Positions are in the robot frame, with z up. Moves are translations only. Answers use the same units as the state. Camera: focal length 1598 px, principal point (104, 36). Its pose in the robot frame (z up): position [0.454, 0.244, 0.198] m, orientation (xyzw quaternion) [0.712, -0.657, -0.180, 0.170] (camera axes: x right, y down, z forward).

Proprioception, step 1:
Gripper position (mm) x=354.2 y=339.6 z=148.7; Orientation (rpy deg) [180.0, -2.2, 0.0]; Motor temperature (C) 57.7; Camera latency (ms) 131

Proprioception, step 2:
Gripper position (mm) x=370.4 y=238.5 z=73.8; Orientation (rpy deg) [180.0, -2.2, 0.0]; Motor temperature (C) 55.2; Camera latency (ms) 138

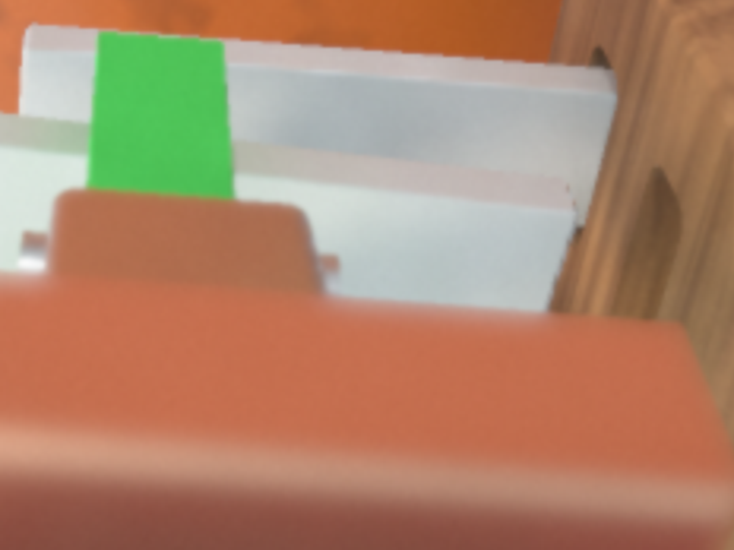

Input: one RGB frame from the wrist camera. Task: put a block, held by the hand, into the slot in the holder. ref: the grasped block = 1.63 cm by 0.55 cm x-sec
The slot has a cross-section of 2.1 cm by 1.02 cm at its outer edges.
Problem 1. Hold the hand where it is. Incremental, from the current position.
x=0.0 y=0.0 z=0.0
